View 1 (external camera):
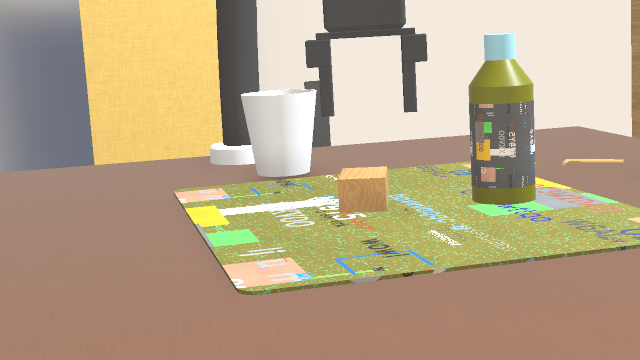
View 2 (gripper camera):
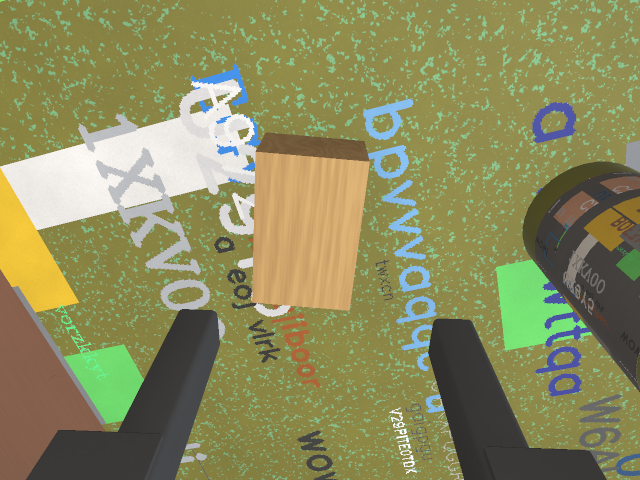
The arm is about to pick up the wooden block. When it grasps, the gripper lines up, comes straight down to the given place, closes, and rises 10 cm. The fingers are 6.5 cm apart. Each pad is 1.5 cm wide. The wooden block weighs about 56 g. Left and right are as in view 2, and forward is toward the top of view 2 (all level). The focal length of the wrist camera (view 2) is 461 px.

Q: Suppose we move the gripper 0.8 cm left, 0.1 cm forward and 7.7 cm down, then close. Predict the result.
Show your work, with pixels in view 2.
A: Open fingertips: (237, 223) and (379, 228)
Their height above the table: 1.0 cm
Way in: clear.
The fingers overlap it by 2.1 cm from their tips.
Width at the pads: 4.3 cm
Once gripped, the pads press on it head-on.
Weight: about 56 g
Center of mass: (308, 222), 0.5 cm horizontally from the middle of where it's gripped
The pads can hold that.
Answer: It's held firmly, and lifts cleanly.

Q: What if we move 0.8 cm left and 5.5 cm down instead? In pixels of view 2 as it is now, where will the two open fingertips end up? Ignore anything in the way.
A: (228, 247) and (385, 253)

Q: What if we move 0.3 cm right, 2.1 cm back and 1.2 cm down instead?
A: (239, 355) and (425, 362)

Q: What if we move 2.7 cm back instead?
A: (226, 394) and (421, 402)

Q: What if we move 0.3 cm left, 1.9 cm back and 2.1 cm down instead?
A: (229, 335) and (407, 342)
